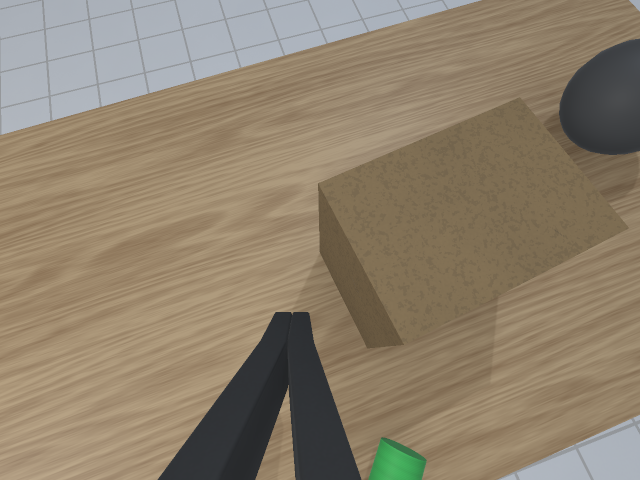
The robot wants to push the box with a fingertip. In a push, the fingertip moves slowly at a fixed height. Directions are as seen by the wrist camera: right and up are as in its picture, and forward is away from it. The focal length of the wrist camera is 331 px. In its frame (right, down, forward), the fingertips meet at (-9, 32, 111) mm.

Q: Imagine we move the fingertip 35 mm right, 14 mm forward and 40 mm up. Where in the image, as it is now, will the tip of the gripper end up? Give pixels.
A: (387, 217)

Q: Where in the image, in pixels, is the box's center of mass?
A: (430, 243)

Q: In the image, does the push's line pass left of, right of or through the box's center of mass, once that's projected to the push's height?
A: Left of it

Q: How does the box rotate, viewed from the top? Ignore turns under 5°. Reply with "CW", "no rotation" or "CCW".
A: CW

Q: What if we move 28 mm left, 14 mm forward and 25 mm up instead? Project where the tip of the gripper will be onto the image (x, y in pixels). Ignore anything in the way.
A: (222, 257)
